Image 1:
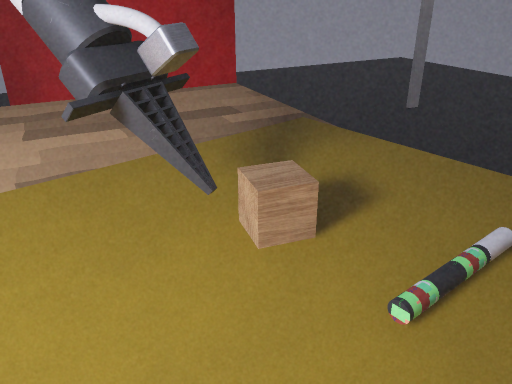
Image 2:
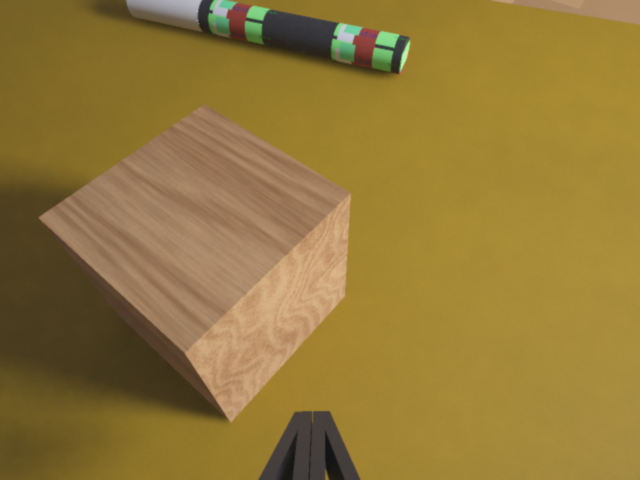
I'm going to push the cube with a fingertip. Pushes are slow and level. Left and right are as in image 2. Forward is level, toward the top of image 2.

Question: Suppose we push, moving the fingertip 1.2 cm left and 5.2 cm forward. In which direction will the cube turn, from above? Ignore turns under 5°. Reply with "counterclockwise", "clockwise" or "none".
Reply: counterclockwise

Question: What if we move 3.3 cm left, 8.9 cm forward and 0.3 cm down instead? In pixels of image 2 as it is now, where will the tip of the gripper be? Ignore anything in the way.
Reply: (210, 131)
